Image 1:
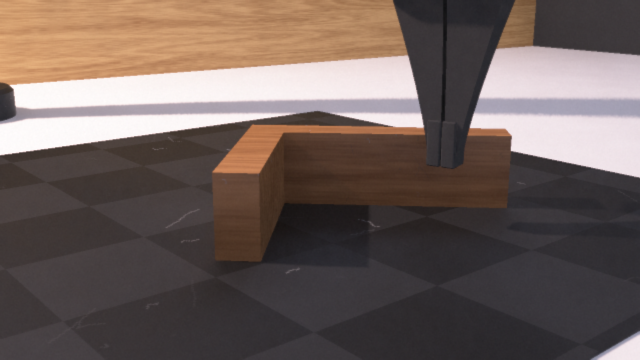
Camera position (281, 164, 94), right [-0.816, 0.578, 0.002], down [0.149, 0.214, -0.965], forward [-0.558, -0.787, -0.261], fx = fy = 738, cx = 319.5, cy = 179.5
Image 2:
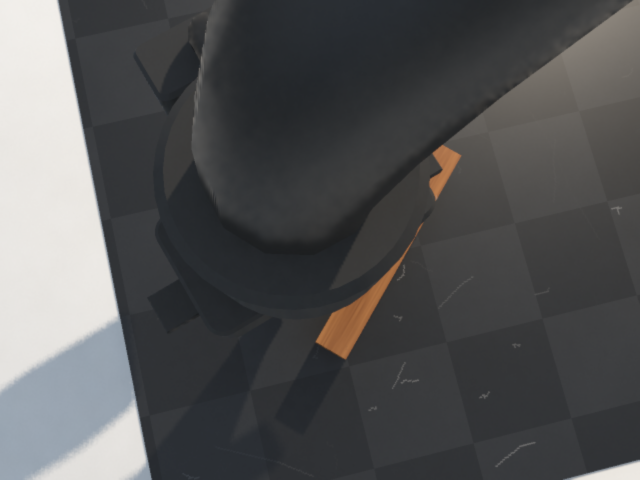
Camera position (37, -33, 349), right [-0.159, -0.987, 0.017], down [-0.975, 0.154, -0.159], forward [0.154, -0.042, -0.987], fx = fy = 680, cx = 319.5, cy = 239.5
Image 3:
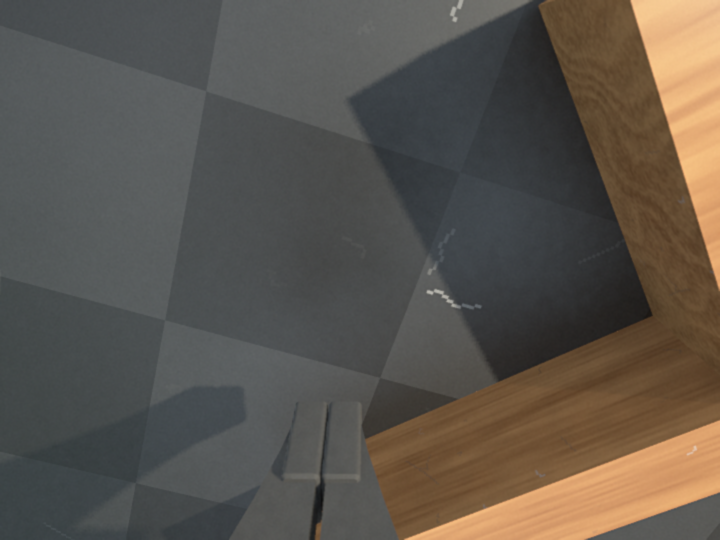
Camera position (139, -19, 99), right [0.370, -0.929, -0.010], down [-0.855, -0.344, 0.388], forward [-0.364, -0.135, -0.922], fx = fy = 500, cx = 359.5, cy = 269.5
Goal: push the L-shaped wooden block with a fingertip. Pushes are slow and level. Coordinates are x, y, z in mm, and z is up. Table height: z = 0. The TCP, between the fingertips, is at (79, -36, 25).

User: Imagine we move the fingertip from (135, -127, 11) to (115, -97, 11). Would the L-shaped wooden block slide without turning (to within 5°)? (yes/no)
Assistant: yes
